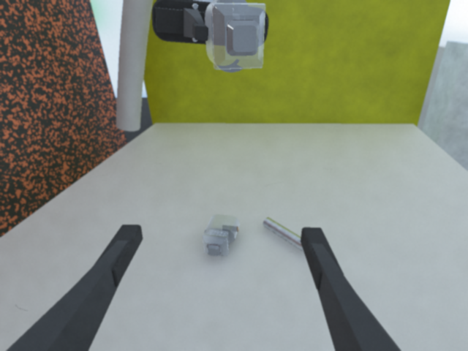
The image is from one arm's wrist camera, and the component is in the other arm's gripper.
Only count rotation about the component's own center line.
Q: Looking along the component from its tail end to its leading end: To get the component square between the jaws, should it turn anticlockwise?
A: yes
